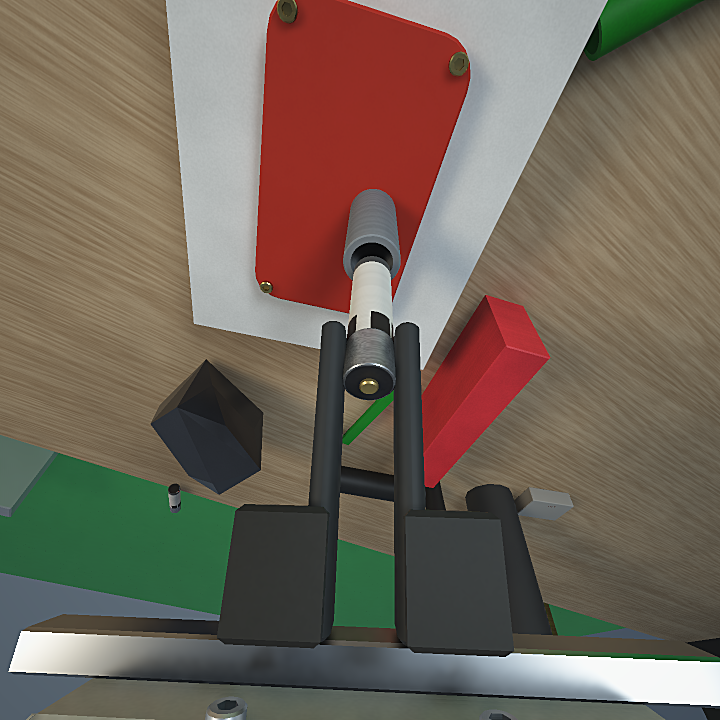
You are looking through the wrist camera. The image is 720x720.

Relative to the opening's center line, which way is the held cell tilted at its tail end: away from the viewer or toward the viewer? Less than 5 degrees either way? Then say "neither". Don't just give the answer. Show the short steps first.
If it were straight, the held cell would be seen about 29° from end-on
It's seen about 29° from end-on
Its tail end leans 29 - 29 = 0°
Answer: neither

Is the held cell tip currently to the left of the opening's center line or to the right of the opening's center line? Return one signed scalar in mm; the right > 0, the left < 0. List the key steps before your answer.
Leading end at (372, 272), opening at (371, 262)
Gap along the axis ≈ 2.9 mm
Pushed straight in, it lands at (372, 267)
Its miss has a component of 0.5 px to the right
Scale that way ≈ 3.45 px/mm
Offset = 0.5 / 3.45 = 0.1 mm
Answer: 0.1

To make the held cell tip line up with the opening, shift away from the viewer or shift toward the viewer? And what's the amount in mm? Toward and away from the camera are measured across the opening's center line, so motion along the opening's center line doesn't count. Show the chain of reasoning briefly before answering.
Leading end at (372, 272), opening at (371, 262)
Gap along the axis ≈ 2.9 mm
Pushed straight in, it lands at (372, 267)
Its miss has a component of 4.9 px away from the viewer
Scale that way ≈ 3.15 px/mm
Offset = 4.9 / 3.15 = 1.6 mm
Answer: 1.6 mm toward
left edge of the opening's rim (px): (350, 262)
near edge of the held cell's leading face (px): (372, 256)
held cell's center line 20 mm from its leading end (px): (370, 313)
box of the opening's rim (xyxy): [350, 242, 393, 281]
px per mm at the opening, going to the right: 3.5
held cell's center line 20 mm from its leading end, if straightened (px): (371, 313)
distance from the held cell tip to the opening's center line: 1.6 mm
